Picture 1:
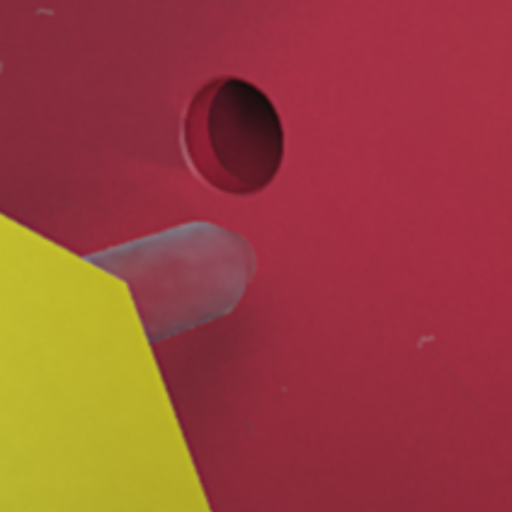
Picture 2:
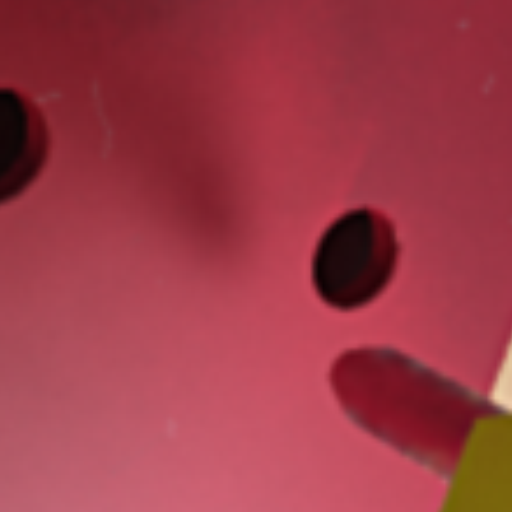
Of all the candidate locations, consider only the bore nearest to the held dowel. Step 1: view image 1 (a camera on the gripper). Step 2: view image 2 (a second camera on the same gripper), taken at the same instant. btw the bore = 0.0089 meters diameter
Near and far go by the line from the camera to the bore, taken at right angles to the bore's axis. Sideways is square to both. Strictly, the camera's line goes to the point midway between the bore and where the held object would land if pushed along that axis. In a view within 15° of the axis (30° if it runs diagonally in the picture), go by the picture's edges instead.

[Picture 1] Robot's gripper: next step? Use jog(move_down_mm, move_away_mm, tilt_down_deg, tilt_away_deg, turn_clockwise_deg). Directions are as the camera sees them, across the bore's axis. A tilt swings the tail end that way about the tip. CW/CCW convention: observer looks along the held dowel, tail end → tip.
jog(-8.4, 4.1, 1, 0, 0)

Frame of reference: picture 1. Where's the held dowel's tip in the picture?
(232, 259)

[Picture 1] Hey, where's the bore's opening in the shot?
(230, 136)

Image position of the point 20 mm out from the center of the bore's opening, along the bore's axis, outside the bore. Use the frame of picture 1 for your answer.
(86, 177)

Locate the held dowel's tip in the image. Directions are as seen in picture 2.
(349, 371)

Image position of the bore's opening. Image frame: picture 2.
(357, 258)

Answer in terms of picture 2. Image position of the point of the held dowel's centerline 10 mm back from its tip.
(421, 412)

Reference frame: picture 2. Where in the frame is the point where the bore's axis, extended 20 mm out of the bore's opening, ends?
(494, 328)

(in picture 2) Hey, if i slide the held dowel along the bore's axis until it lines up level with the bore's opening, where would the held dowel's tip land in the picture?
(274, 326)

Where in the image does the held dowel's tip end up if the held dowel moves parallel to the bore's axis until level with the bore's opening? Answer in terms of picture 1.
(310, 230)
